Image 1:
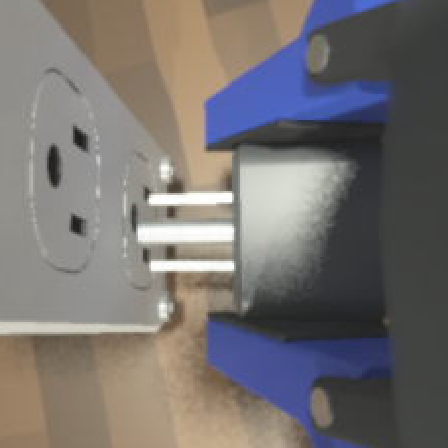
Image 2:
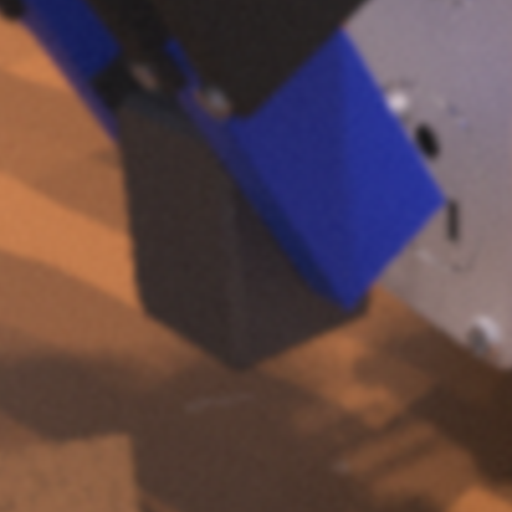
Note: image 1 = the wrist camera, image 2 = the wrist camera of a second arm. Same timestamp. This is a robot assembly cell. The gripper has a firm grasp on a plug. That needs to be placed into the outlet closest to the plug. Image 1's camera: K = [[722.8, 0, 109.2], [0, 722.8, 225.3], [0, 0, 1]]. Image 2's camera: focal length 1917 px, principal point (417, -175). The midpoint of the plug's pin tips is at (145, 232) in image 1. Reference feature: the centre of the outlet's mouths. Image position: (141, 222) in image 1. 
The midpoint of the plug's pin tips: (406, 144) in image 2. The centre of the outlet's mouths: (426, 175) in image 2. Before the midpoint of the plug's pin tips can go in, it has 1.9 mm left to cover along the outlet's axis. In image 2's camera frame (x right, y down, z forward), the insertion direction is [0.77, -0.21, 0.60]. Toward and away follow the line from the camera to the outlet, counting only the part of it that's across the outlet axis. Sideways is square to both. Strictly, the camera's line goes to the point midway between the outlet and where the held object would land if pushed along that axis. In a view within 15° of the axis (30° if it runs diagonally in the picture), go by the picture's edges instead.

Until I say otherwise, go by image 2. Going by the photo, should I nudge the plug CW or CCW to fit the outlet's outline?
Nudge it 8° CW.

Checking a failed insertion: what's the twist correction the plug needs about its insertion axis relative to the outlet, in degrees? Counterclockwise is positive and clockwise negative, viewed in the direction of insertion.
-8°

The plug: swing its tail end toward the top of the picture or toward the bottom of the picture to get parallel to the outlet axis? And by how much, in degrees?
0°

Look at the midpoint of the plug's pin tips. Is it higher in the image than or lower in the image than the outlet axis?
Higher

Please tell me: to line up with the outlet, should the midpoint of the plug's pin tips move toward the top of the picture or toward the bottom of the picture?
Down

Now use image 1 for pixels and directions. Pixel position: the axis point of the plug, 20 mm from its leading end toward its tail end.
(251, 231)

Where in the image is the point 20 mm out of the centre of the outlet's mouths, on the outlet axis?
(243, 220)

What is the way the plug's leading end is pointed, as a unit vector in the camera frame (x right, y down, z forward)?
[-0.96, 0.02, 0.27]

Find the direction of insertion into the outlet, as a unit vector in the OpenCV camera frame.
[-0.96, 0.01, 0.26]

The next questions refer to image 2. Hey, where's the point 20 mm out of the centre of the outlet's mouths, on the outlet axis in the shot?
(323, 217)

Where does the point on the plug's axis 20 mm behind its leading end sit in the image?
(302, 184)

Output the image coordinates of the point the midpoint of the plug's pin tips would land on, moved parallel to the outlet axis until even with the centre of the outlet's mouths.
(415, 140)

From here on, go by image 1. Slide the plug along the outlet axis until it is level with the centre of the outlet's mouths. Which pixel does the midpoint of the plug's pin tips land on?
(135, 232)

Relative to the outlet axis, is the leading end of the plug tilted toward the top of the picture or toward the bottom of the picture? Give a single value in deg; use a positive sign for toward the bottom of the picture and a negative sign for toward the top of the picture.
0

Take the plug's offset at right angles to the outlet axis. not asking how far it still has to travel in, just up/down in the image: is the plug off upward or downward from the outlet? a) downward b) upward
a

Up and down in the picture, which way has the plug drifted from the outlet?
Down
